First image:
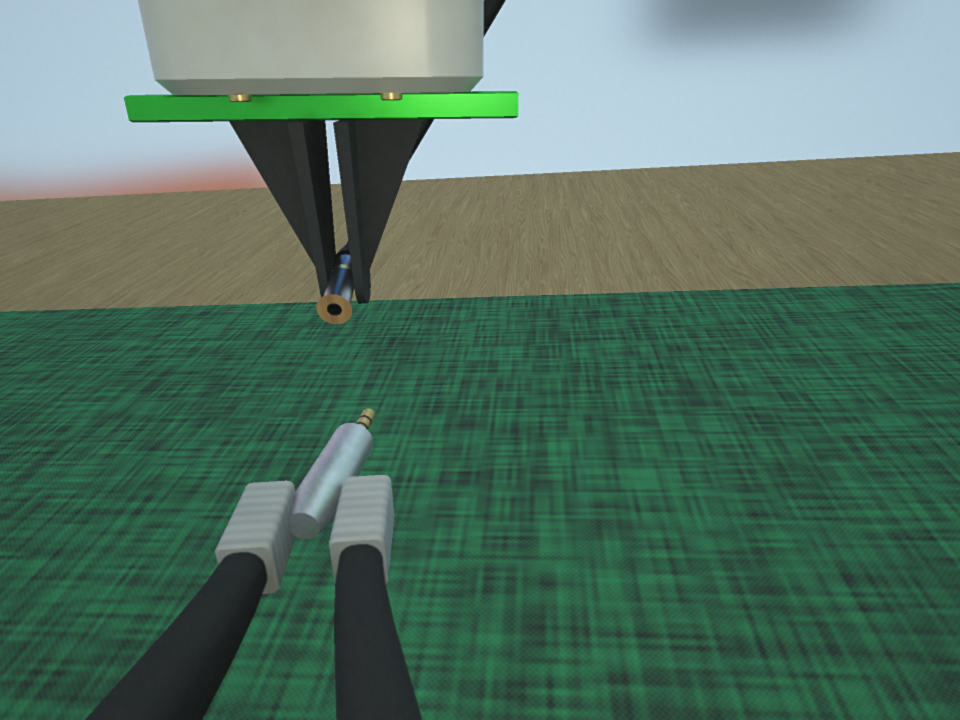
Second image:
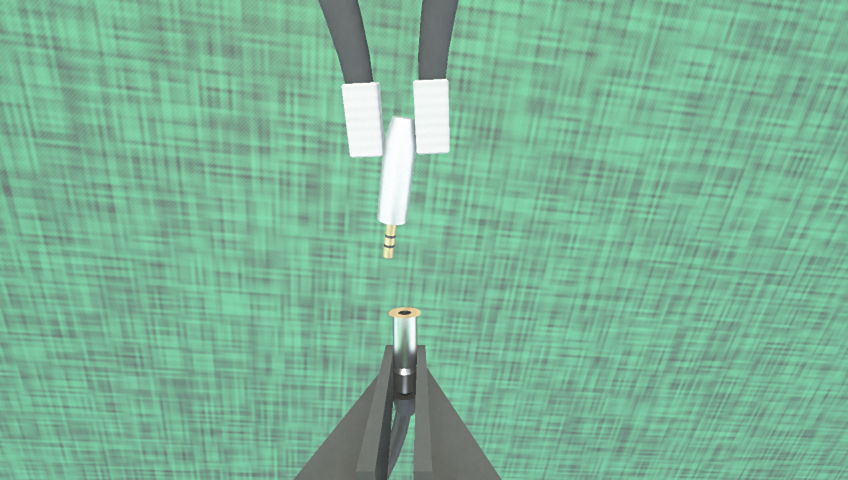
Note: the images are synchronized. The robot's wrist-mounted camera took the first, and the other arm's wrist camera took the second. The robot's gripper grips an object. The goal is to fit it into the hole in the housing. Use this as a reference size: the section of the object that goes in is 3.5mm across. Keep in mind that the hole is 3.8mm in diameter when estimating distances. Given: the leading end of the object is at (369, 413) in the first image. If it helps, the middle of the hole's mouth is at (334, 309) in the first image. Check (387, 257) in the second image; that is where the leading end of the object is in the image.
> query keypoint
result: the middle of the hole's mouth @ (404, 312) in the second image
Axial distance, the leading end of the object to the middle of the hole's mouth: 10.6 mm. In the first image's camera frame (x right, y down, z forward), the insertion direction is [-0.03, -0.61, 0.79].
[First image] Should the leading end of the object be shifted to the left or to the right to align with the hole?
Left

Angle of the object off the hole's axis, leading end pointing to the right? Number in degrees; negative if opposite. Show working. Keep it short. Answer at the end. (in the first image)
Leading end at (369, 413)
30 mm back along its center line: (331, 478)
If it were straight, that would be at (354, 505)
The difference has a component of 28.2 px to the left
At about 4.6 px/mm, that's 28.2 / 4.6 = 6.1 mm
Its back end leans asin(6.1 / 30) = 12° that way, so its leading end points to the right
So: +12

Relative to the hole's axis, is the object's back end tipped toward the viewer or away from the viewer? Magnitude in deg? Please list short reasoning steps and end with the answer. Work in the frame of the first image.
If it were straight, the object would be seen about 44° from end-on
It's seen about 33° from end-on
Its back end leans 44 - 33 = 11° toward the viewer, so its leading end points away from the viewer
So: 11° toward

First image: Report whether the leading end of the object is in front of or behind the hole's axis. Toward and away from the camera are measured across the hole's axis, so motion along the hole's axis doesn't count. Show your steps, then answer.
The first image: leading end at (369, 413), hole at (334, 309)
The second image: leading end at (387, 257), hole at (404, 312)
Let g be the gap along the axis, d the offset away from the first image's camera, and s the offset to the right in the first image
s ≈ 14.3 mm
In the first image it looks 23.6 mm out along the axis: 0.57 g + 0.82 d - 0.07 s = 23.6
In the second image it looks 18.8 mm out along the axis: 0.94 g + 0.32 d + 0.12 s = 18.8
Solving: g = 10.4 mm, d = 22.8 mm
So: Behind
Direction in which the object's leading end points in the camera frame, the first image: [0.11, -0.39, 0.91]
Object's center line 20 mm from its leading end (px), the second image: (393, 201)
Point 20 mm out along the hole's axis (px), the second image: (404, 242)
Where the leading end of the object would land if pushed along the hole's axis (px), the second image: (388, 287)
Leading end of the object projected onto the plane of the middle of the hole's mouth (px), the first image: (373, 387)
